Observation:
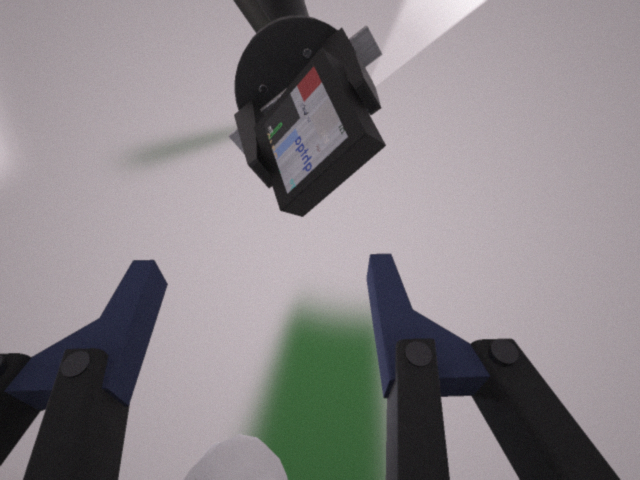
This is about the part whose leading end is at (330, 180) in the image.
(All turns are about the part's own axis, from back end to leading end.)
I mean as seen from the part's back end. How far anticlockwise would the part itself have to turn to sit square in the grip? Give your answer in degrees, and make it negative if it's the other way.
17
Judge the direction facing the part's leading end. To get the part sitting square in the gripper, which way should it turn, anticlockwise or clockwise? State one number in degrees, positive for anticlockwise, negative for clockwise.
-17
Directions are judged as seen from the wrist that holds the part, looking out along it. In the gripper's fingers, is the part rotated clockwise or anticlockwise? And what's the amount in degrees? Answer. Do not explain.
17 deg clockwise
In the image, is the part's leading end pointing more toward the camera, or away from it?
toward
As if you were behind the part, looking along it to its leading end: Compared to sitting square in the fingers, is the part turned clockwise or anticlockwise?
clockwise
